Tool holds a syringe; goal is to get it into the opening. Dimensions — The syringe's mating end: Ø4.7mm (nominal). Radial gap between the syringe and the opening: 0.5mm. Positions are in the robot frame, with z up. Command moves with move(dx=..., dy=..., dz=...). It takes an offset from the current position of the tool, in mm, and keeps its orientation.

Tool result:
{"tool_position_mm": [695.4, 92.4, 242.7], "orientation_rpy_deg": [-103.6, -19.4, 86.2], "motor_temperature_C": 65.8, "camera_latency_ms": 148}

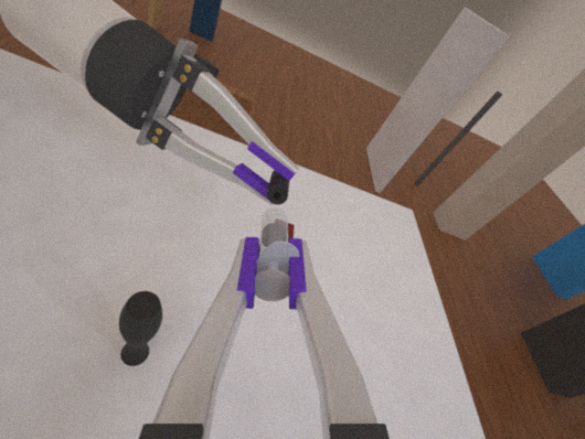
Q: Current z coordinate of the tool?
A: 242.7 mm
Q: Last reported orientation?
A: [-103.6, -19.4, 86.2]
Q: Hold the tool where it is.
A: move(dx=0.0, dy=0.0, dz=0.0)
